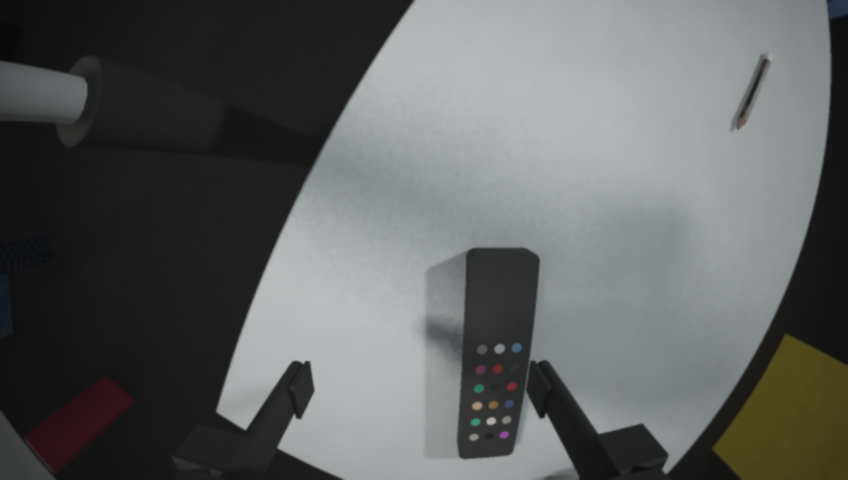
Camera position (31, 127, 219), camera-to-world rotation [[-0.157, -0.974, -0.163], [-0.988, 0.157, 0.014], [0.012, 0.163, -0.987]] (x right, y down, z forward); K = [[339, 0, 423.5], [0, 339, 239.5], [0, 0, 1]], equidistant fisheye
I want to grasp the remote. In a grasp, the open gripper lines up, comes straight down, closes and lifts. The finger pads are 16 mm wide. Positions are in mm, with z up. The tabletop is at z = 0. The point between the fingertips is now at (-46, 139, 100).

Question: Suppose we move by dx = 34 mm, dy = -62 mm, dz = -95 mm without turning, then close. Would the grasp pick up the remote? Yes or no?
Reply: No

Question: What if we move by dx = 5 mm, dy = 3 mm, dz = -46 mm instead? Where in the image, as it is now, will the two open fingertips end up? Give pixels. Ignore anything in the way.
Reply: (328, 324) and (497, 325)

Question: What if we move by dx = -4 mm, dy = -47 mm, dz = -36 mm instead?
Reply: (423, 337) and (589, 328)

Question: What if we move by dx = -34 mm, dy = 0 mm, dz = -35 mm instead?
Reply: (347, 395) and (511, 393)

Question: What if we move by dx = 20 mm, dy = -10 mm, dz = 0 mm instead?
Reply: (321, 332) and (547, 330)

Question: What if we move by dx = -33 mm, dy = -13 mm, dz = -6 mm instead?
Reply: (361, 423) and (549, 416)
